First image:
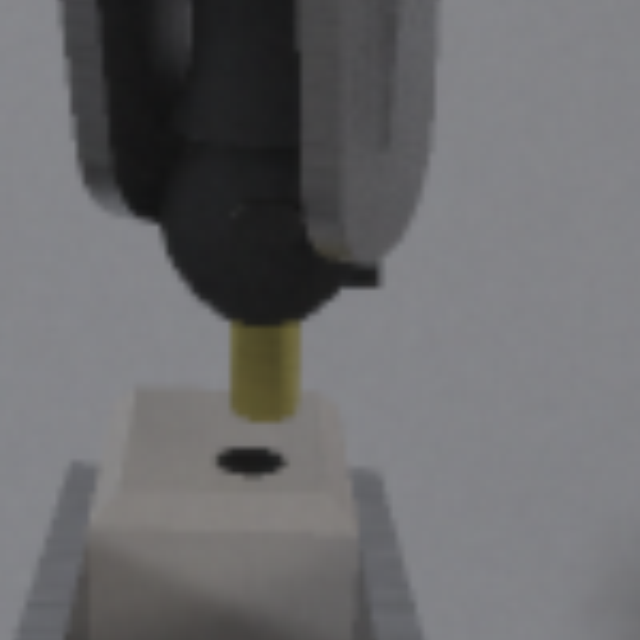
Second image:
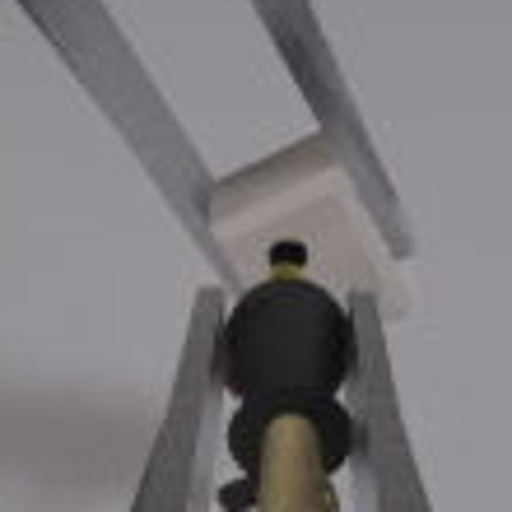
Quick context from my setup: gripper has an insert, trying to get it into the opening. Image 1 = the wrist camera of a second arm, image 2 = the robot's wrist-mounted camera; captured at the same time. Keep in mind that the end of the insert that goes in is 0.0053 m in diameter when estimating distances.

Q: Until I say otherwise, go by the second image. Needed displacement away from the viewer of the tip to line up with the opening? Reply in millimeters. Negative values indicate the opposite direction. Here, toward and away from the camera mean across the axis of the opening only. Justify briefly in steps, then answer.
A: The second image: tip at (285, 280), opening at (287, 256)
The first image: tip at (264, 408), opening at (250, 461)
Let g be the gap along the axis, d the offset away from the second image's camera, and s the offset to the right in the second image
s ≈ -0.4 mm
In the second image it looks 3.1 mm out along the axis: 0.5 g + 0.87 d = 3.1
In the first image it looks 4.1 mm out along the axis: 0.92 g + 0.36 d + 0.17 s = 4.1
Solving: g = 4.0 mm, d = 1.2 mm
Answer: -1.2
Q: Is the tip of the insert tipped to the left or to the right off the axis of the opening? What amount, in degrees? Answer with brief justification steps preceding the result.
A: Tip at (285, 280)
30 mm back along its center line: (289, 407)
If it were straight, that would be at (289, 419)
The difference has a component of 0.6 px to the right
At about 9.05 px/mm, that's 0.6 / 9.05 = 0.1 mm
Its rear end leans asin(0.1 / 30) = 0° that way
Answer: 0°
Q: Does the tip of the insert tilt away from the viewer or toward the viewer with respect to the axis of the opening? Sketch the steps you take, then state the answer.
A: If it were straight, the insert would be seen about 31° from end-on
It's seen about 28° from end-on
Its rear end leans 31 - 28 = 3° toward the viewer, so its tip points away from the viewer
Answer: Away
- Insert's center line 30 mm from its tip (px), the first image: (266, 5)
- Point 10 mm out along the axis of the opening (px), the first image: (254, 338)
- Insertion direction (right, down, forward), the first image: [-0.02, 0.91, 0.42]
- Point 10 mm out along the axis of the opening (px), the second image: (289, 295)
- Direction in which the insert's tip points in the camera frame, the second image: [-0.01, -0.50, 0.86]
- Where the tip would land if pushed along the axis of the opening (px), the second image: (285, 265)
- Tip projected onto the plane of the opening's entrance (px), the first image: (262, 456)
